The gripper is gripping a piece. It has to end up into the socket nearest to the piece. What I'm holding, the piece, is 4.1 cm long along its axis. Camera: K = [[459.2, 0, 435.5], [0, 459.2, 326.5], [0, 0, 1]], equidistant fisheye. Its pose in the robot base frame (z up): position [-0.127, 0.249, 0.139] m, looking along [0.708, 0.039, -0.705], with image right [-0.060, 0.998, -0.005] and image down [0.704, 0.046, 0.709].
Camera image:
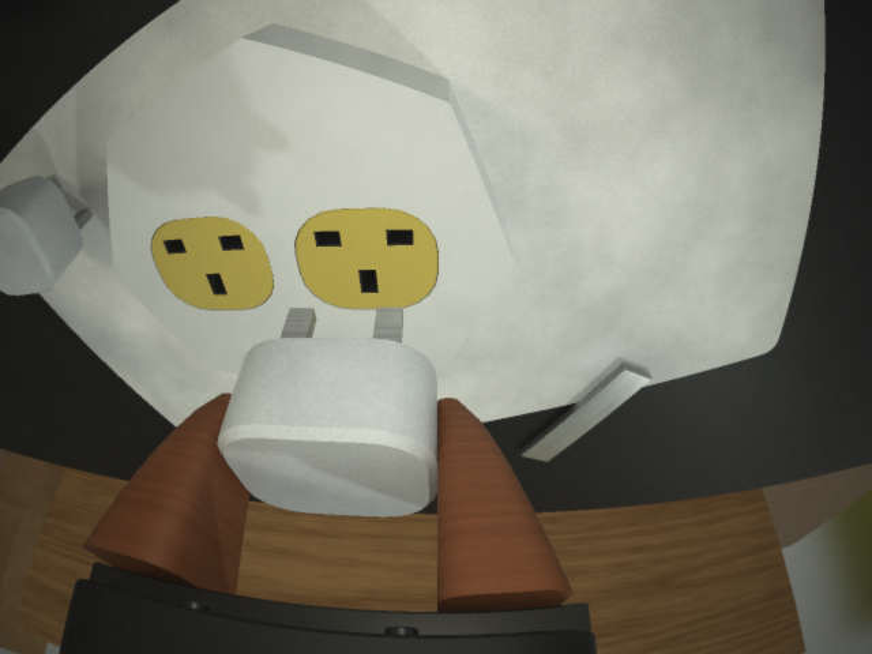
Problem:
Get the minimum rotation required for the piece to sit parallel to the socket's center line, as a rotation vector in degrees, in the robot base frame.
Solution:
[0, 0, 0]
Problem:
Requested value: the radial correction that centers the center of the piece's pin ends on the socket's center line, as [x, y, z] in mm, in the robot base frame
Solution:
[0.0, 0.2, 0.0]
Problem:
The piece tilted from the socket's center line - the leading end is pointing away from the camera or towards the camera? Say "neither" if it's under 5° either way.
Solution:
neither
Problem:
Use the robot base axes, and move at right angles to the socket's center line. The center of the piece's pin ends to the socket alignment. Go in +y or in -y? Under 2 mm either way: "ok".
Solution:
ok
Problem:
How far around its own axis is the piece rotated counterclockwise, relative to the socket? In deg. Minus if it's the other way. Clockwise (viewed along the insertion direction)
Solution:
0
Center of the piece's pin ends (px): [351, 338]
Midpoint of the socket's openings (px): [366, 263]
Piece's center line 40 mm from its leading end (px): [329, 477]
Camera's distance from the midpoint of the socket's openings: 14.4 cm
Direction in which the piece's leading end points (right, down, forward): [0.00, -0.71, 0.71]
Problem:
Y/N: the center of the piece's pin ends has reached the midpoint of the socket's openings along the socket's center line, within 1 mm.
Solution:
No
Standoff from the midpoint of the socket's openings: 32 mm
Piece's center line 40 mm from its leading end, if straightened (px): [328, 477]
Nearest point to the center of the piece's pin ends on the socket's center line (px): [352, 338]
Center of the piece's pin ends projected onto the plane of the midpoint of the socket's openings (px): [365, 263]
